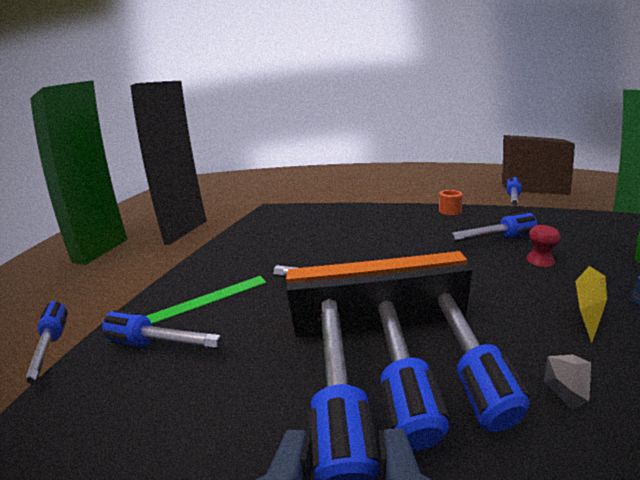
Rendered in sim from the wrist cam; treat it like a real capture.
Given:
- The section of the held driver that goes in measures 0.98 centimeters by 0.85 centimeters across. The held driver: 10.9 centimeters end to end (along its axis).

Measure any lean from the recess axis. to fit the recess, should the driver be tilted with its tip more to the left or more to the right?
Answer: right
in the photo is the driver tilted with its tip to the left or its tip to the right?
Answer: left
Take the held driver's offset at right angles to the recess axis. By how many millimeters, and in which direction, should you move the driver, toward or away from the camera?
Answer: 11.4 mm away from the camera
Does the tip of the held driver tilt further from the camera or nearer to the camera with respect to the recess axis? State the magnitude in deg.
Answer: nearer, 3 degrees
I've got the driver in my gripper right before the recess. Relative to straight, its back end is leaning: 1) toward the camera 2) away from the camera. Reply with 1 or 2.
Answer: 2
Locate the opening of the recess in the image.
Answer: (324, 314)
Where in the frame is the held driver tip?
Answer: (329, 304)
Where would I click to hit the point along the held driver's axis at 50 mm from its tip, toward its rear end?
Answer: (335, 367)
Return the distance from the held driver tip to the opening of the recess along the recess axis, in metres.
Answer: 0.0062 m
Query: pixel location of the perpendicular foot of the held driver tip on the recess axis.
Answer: (324, 320)
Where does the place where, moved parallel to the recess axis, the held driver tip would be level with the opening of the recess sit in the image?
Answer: (328, 299)
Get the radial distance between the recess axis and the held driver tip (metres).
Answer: 0.0118 m
